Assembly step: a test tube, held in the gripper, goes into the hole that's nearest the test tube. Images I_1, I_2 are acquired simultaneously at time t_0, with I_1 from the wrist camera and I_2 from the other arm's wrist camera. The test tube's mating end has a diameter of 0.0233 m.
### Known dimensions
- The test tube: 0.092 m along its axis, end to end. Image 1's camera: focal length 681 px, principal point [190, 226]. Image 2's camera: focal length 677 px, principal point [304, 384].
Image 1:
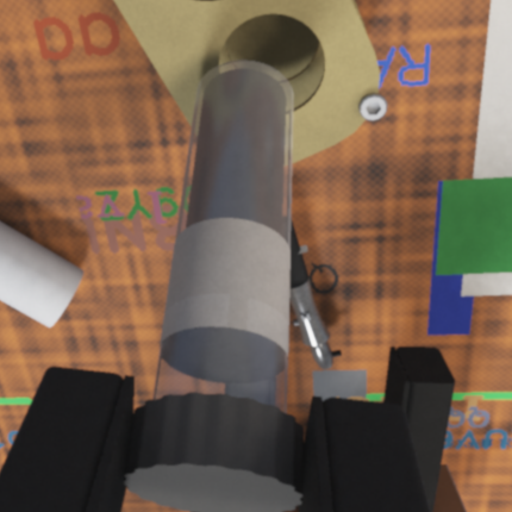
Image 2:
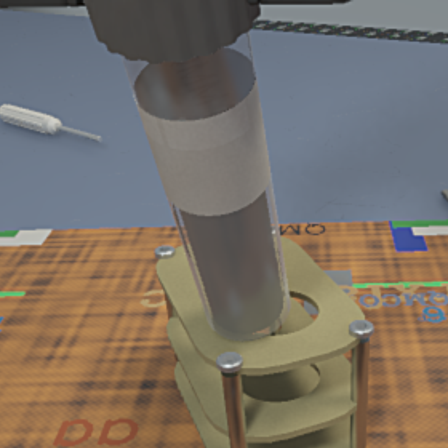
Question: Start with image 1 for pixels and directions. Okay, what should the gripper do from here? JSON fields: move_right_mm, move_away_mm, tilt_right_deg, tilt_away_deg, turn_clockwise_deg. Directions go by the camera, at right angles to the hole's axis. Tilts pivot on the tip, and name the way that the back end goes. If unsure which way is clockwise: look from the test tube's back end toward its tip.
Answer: {"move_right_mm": 5.9, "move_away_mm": -5.9, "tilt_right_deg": 0, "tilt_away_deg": -22, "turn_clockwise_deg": 0}
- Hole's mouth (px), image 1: [271, 67]
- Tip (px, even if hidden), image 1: [244, 95]
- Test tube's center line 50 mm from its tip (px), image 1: [230, 271]
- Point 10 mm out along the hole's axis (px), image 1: [271, 82]
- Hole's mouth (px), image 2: [274, 311]
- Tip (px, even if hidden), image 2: [248, 308]
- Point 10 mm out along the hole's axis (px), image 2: [272, 279]
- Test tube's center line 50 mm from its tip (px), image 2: [213, 160]
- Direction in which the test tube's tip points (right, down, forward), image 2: [0.08, 0.53, 0.84]
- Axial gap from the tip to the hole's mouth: 0.40 cm
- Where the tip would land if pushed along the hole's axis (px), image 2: [249, 321]
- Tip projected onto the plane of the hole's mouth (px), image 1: [245, 89]
